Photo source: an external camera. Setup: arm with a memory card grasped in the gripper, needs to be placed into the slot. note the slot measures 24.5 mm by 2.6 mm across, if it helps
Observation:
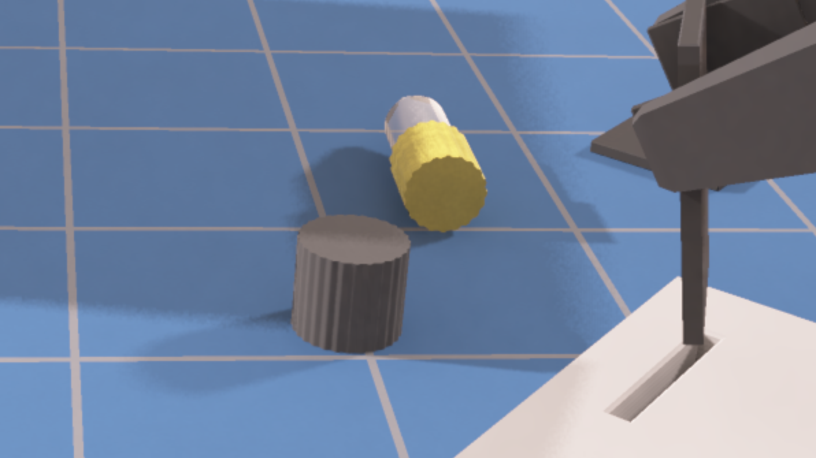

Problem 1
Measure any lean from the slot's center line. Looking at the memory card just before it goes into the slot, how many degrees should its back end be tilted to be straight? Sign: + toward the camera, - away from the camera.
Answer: +4.3°

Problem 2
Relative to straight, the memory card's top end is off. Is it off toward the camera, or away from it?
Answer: away

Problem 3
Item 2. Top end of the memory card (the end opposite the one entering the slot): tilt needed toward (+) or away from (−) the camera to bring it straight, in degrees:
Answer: 4.3°

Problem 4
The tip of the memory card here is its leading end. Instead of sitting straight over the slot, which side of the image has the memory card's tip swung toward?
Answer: Right

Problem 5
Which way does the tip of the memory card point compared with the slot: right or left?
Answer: Right

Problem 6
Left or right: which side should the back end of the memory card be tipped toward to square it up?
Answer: Right

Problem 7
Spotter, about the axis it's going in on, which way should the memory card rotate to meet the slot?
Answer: Clockwise

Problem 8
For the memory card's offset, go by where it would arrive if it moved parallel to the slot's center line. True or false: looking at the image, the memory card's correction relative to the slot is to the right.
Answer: False

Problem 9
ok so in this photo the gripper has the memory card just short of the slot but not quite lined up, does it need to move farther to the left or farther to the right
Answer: farther to the left

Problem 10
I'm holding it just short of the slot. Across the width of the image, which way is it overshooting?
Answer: To the right.

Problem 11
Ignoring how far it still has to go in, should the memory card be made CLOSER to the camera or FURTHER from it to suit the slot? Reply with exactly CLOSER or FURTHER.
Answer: FURTHER

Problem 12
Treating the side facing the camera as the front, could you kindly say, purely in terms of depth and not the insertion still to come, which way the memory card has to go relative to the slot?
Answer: Toward the back
